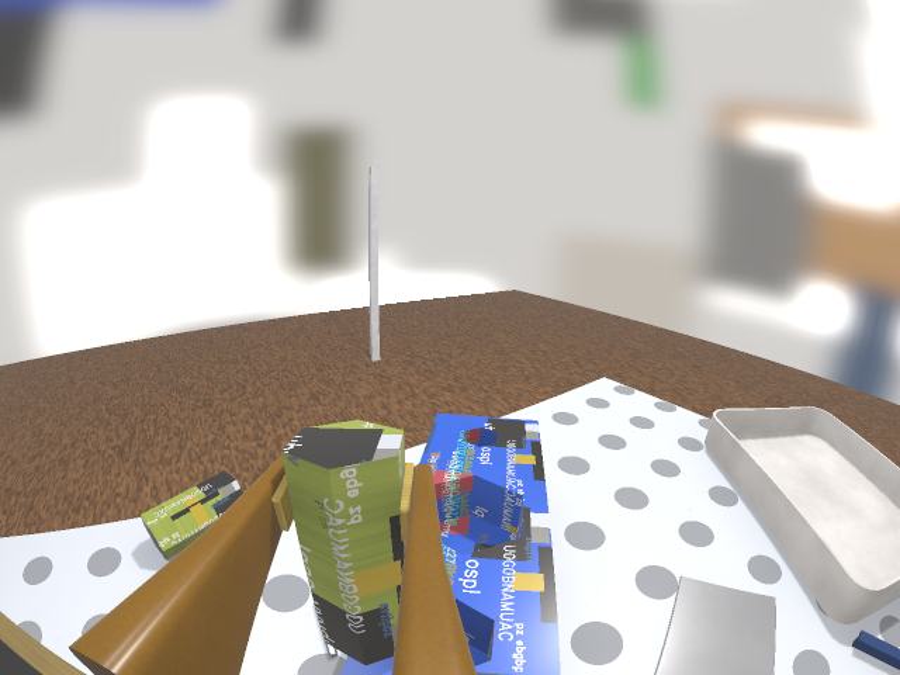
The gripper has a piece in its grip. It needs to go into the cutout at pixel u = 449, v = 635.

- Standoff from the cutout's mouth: 2.5 mm
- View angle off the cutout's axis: 30°
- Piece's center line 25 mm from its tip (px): (361, 569)
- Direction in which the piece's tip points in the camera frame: [0.01, 0.99, 0.13]
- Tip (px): (372, 628)
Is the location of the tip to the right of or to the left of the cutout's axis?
Left
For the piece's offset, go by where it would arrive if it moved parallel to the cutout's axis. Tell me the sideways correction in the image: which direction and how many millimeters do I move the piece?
Right, 22.6 mm
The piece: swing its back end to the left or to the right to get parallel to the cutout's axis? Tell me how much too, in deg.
1° right
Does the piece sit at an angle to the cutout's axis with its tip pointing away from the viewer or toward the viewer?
Toward
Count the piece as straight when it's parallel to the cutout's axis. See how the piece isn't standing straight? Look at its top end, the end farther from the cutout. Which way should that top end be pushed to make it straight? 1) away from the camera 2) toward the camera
2
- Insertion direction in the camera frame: [-0.02, 0.96, 0.29]
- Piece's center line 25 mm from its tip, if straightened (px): (362, 580)
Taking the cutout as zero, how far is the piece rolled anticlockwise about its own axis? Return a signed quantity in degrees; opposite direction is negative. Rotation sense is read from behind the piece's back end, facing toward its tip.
9
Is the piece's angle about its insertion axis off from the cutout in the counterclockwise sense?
Yes.
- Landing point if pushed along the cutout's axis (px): (373, 632)
